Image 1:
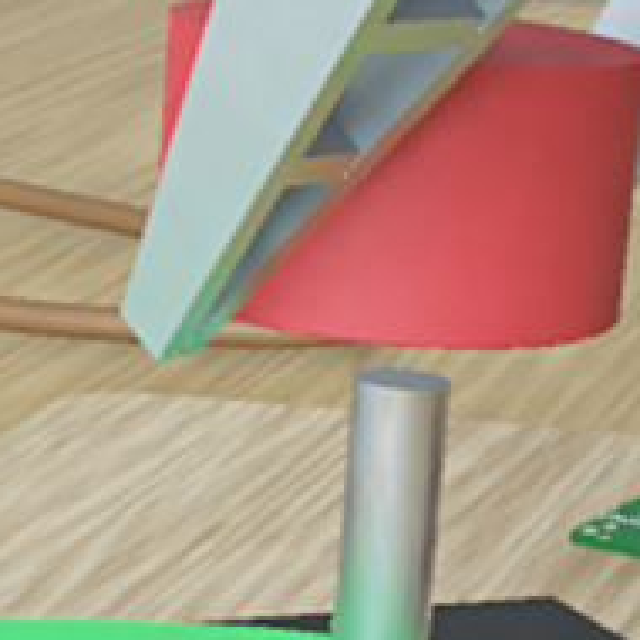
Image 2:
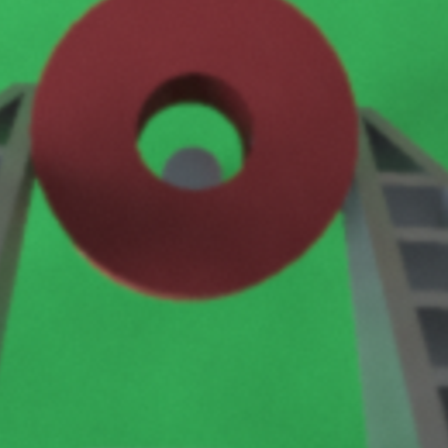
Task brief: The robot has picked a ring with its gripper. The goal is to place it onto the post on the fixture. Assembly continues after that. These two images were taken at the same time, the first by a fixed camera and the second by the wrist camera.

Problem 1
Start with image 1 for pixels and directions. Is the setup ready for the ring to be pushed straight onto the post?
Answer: Yes. It's lined up and straight, so push it straight on.
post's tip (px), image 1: (402, 379)
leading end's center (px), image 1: (386, 297)
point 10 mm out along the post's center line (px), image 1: (414, 246)
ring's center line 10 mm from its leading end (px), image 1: (398, 162)
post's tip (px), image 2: (192, 175)
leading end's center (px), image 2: (189, 155)
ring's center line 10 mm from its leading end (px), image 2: (192, 143)
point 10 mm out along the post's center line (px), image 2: (195, 165)
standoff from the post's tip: 6 mm
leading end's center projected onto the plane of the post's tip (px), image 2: (188, 162)
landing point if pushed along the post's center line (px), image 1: (379, 375)
